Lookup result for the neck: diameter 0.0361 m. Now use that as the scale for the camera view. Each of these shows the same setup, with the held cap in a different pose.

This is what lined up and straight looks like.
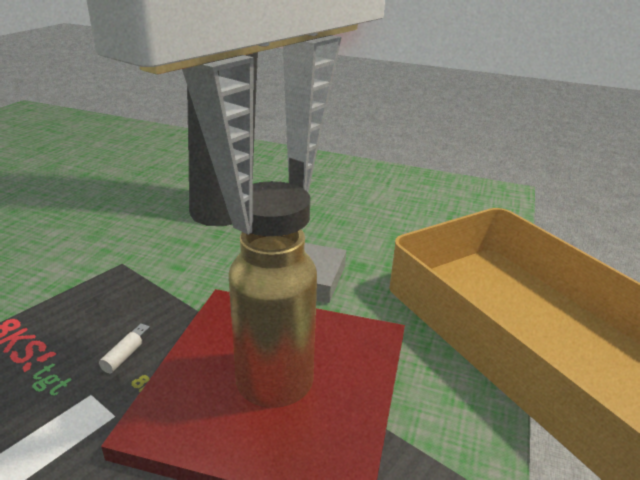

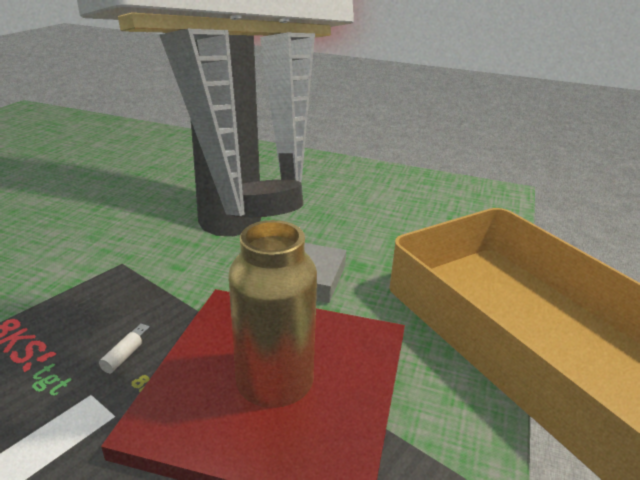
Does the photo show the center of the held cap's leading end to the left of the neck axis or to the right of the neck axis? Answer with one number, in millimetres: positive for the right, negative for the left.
-3.3
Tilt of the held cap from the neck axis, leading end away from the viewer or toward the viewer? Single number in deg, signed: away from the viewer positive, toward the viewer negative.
-15.6
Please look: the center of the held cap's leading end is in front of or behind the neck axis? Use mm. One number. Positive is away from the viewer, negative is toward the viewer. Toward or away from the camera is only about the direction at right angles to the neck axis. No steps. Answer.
2.9

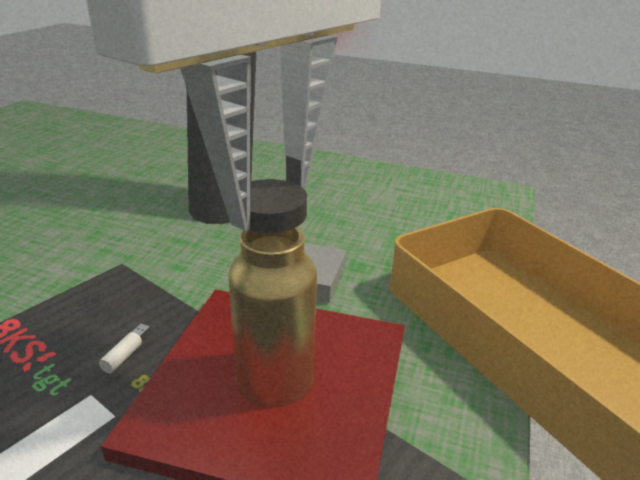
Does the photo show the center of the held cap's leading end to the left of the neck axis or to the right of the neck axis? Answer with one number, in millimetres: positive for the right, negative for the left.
-1.4
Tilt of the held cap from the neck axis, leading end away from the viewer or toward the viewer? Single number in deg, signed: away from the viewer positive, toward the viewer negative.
0.0
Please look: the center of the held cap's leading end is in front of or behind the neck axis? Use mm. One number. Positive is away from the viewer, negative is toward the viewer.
4.5

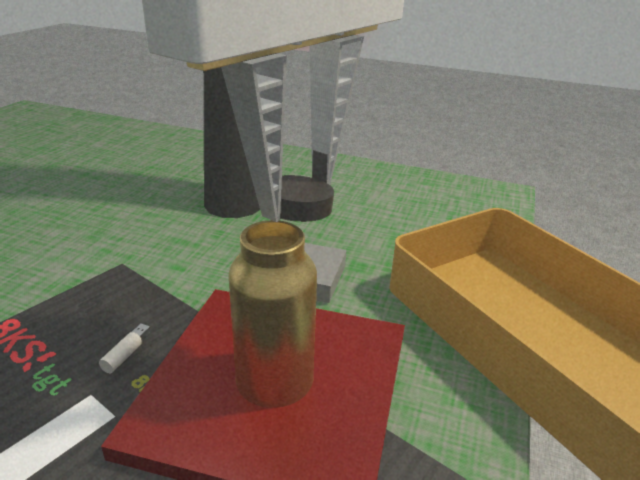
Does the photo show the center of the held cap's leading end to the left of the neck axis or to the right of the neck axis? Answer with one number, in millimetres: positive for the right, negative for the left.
13.6
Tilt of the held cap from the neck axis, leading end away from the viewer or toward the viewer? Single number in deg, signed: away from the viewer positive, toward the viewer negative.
-4.9
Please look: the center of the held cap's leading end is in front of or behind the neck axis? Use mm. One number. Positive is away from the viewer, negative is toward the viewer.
16.8

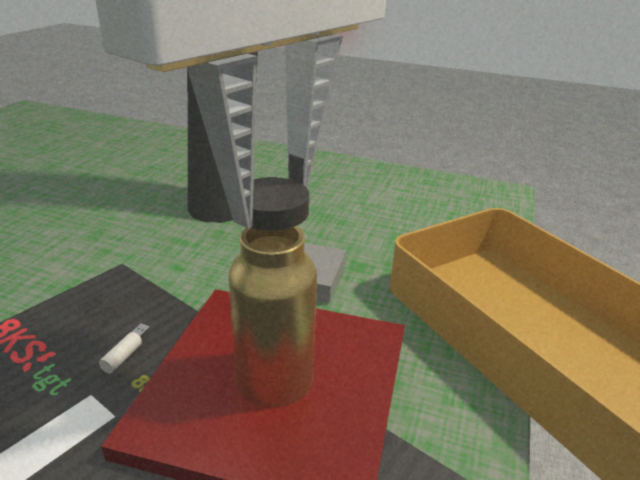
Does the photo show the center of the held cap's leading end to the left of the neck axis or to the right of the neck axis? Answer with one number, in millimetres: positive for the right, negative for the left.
-0.1
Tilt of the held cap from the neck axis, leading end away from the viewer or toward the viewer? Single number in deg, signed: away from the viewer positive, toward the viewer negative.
0.0
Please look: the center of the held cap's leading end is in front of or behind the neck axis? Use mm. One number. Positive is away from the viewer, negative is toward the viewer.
6.1
